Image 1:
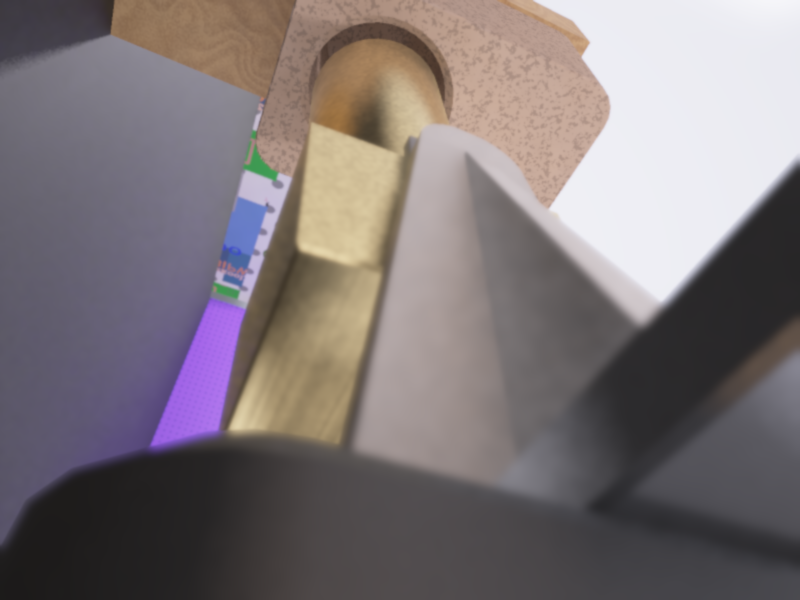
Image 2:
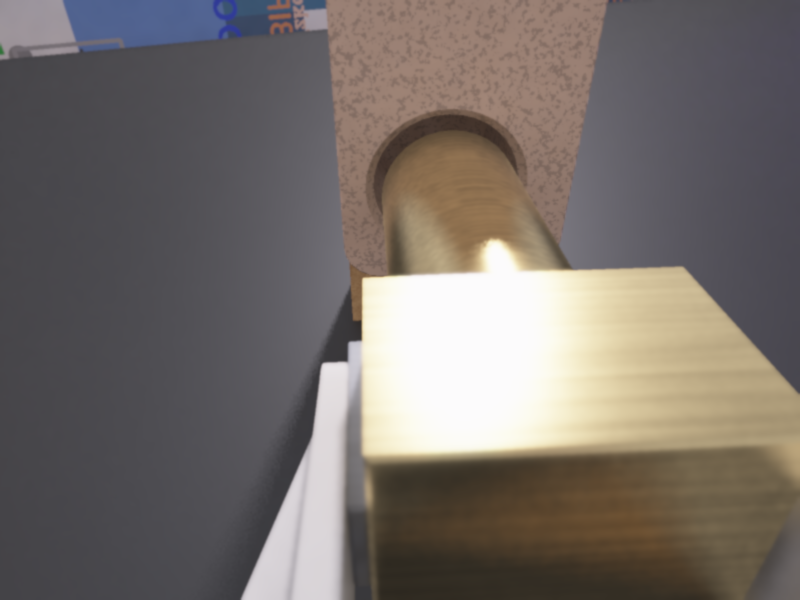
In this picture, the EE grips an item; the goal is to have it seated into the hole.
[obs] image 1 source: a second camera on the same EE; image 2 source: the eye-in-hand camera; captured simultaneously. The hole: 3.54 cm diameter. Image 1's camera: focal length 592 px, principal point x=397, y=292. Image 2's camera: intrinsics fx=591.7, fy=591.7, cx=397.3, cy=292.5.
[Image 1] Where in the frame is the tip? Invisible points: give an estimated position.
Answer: x=375, y=101
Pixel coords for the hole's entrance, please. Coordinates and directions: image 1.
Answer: x=376, y=97
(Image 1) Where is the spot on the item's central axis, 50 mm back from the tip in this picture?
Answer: x=384, y=206
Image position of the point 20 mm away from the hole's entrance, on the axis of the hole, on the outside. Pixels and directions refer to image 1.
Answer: x=371, y=128
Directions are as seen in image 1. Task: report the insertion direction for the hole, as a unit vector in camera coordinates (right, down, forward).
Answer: [0.03, -0.62, 0.79]
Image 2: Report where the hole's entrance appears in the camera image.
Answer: x=446, y=188
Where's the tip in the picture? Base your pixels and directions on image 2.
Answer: x=448, y=193
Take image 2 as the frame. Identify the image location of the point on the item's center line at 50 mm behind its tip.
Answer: x=484, y=312
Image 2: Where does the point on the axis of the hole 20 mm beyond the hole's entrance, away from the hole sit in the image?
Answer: x=457, y=232
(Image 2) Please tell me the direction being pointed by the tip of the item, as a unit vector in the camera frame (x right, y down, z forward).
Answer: [-0.05, -0.54, 0.84]
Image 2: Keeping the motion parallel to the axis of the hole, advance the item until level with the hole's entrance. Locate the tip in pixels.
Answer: x=446, y=188
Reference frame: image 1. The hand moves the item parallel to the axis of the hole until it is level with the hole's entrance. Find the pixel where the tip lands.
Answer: x=376, y=97
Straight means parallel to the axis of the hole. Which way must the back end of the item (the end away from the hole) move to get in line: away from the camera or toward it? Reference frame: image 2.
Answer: Away from the camera
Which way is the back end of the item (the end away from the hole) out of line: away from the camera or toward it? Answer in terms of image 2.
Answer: Toward it
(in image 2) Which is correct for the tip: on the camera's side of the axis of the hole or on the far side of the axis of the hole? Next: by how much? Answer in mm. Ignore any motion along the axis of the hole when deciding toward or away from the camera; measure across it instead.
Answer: 0 mm
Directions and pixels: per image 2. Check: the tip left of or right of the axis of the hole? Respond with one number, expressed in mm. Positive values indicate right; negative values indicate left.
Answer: 0
